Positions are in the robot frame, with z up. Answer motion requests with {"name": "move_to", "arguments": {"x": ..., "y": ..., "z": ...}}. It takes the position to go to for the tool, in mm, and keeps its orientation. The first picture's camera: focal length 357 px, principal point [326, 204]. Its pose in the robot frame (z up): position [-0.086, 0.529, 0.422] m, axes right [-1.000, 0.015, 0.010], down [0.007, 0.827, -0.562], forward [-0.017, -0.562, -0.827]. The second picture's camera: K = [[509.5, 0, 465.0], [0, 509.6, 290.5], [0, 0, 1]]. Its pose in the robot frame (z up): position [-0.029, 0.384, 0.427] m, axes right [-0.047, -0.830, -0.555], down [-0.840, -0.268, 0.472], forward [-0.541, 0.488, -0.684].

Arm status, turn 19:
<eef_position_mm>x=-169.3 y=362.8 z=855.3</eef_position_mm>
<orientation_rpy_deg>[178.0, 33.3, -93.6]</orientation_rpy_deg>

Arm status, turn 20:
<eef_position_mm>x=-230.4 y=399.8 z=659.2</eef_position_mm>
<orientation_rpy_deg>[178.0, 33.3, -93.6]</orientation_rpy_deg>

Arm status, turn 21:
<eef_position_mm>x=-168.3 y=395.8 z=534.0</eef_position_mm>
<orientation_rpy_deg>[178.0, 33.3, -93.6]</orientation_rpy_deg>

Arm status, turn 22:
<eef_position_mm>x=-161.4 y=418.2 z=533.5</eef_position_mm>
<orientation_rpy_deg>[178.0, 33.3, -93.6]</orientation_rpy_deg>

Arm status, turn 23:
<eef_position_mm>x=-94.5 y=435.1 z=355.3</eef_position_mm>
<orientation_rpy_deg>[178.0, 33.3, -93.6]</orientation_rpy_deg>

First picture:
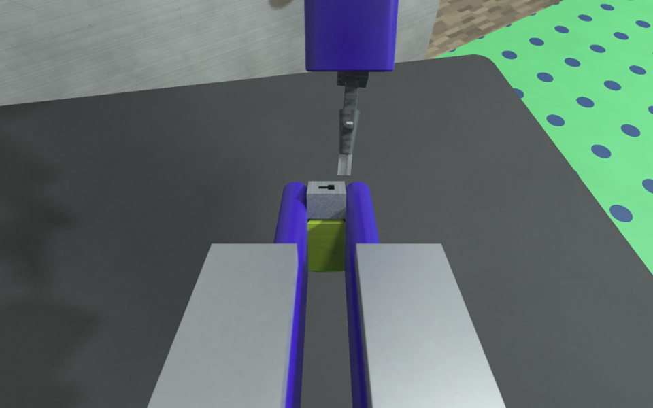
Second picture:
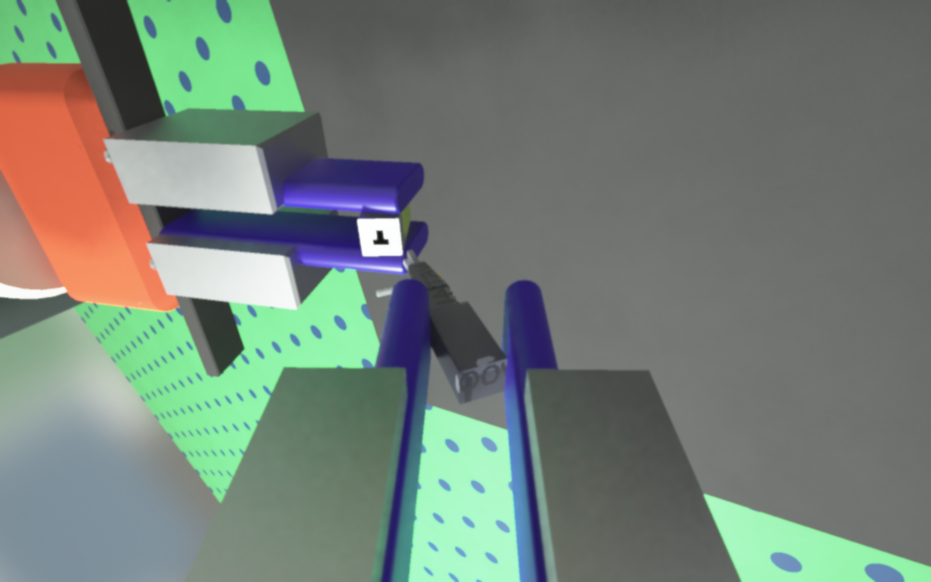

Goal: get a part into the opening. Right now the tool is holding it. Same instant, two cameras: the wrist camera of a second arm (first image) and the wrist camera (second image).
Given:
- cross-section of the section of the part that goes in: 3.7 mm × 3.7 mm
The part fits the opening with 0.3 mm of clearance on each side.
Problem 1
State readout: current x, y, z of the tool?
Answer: x=-94.5 y=435.1 z=355.3
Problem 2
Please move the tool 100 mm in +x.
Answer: {"name": "move_to", "arguments": {"x": 5.5, "y": 435.1, "z": 355.3}}
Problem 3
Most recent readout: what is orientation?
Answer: [178.0, 33.3, -93.6]
